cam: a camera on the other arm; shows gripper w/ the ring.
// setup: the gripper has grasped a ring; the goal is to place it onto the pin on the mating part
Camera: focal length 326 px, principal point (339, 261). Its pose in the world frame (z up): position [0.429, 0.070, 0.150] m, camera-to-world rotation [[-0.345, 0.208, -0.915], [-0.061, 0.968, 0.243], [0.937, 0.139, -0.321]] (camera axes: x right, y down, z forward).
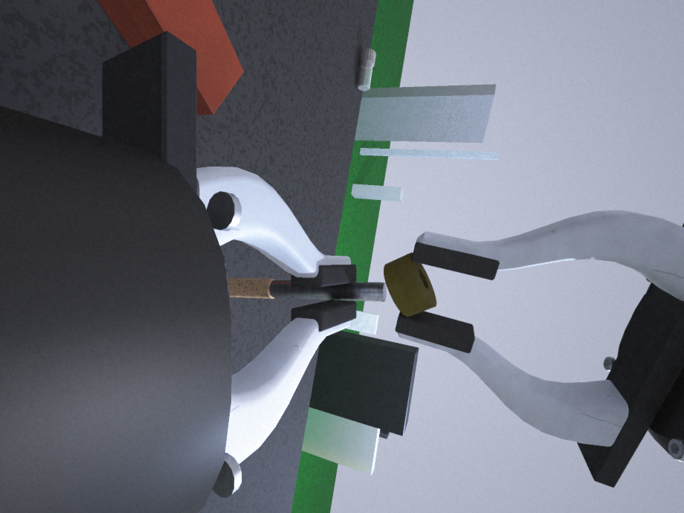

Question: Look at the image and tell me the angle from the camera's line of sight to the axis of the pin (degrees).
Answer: 79 deg
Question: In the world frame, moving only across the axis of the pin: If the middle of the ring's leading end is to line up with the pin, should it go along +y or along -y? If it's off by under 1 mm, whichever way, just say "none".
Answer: none
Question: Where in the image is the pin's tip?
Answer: (384, 292)
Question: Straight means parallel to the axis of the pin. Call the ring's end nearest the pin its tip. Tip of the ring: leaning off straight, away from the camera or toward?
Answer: Away
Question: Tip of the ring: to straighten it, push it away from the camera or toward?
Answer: Toward
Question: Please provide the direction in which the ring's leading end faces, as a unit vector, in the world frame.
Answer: [0.01, 0.54, -0.84]
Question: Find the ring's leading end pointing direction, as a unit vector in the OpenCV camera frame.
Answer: [-0.83, 0.41, 0.39]
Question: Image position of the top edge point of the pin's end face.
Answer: (384, 282)
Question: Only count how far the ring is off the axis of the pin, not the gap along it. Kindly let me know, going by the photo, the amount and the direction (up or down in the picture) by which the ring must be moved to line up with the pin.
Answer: Down, 0.8 mm
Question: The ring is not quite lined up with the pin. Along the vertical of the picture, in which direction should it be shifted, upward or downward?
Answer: Downward
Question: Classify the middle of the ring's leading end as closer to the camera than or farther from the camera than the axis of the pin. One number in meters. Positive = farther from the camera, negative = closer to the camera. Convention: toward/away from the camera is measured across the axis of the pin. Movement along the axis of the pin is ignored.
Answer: 0.0008
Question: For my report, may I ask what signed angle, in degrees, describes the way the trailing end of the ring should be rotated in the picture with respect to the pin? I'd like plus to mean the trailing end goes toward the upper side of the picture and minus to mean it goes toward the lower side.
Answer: -23°
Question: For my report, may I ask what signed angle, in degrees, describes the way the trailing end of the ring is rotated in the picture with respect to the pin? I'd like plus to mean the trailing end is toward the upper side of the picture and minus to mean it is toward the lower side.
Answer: +23°
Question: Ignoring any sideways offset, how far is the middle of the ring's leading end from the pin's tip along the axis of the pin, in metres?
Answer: 0.0041 m
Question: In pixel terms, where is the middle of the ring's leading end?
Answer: (397, 290)
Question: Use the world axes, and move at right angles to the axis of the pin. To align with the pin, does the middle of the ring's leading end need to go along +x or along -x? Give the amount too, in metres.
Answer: +x, 0.0010 m
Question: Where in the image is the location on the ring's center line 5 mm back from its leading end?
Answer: (410, 284)
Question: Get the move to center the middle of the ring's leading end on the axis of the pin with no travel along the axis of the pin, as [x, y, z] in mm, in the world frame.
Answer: [1.0, 0.6, 0.1]
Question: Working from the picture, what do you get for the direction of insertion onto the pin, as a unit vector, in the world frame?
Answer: [0.03, 0.14, -0.99]
